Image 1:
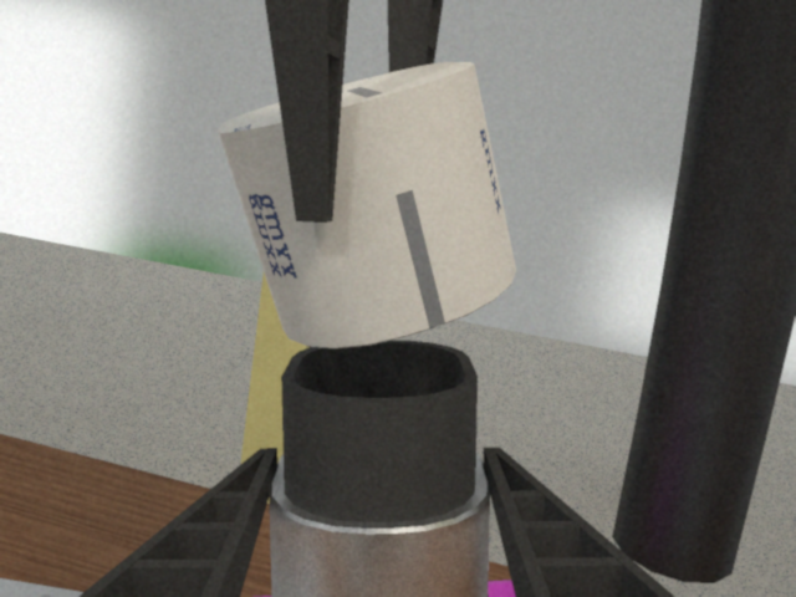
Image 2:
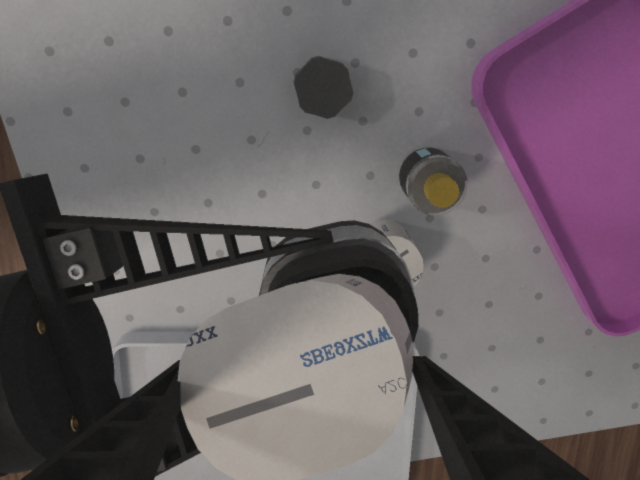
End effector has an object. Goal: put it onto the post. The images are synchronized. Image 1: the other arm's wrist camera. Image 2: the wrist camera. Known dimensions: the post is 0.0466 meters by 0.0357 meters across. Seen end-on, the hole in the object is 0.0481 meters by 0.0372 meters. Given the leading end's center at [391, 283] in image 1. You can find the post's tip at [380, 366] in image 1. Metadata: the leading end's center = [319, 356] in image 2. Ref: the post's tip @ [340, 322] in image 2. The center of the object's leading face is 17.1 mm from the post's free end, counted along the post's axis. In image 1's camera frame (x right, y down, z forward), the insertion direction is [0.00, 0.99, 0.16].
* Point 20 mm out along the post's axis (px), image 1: [379, 262]
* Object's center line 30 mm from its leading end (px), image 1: [346, 115]
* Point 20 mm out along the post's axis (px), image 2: [345, 346]
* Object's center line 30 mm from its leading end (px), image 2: [291, 380]
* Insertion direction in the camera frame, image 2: [-0.03, -0.19, 0.98]
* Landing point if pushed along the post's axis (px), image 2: [317, 334]
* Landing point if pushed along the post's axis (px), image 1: [391, 376]

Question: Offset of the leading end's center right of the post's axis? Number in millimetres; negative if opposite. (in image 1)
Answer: 2

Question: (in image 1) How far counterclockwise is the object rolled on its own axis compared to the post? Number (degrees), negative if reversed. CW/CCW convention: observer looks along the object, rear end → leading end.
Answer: 8

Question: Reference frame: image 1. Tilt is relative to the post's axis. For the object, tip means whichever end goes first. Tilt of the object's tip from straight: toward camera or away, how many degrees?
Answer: Away, 11°

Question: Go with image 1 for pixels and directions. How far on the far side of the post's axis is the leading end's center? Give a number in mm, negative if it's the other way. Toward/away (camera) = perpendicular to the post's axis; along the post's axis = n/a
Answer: -8

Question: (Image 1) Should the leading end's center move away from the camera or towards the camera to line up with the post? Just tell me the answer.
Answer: Away

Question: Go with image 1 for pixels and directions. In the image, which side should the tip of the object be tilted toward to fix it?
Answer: Left

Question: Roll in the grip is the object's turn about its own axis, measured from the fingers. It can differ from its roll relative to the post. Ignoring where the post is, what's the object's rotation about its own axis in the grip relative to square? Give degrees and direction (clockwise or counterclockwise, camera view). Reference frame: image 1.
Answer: 20° counterclockwise

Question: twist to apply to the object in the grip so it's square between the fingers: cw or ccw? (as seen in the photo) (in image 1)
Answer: cw

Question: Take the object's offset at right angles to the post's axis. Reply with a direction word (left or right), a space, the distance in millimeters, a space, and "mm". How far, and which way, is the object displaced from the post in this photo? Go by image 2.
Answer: left 7 mm
